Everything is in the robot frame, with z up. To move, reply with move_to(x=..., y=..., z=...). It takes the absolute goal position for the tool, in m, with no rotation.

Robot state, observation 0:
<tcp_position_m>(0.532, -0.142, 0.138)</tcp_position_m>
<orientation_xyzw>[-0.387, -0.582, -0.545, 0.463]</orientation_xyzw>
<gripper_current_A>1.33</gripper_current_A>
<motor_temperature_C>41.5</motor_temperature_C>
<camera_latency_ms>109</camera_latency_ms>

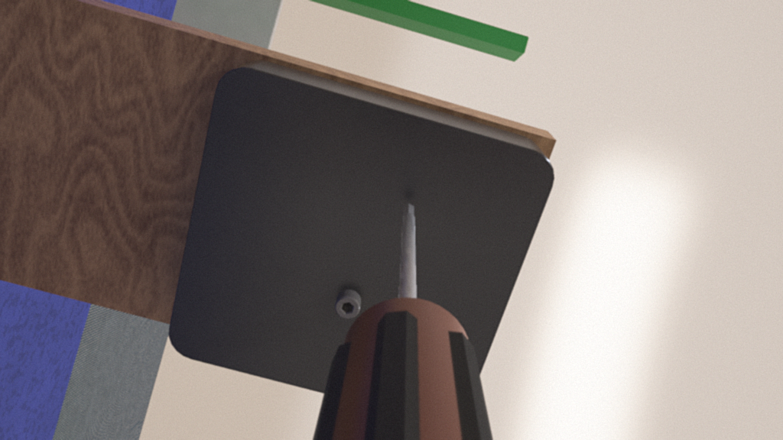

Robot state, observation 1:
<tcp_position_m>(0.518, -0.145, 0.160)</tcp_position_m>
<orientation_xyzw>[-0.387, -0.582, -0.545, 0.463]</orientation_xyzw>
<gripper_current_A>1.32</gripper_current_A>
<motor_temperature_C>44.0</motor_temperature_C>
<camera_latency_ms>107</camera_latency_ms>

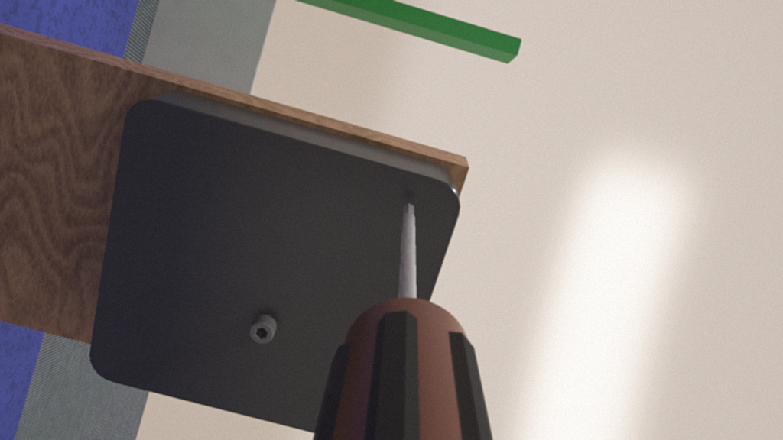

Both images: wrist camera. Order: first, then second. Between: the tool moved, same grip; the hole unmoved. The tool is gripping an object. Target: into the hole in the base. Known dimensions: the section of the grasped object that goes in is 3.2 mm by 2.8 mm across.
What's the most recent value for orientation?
[-0.387, -0.582, -0.545, 0.463]
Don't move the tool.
move_to(x=0.518, y=-0.145, z=0.160)
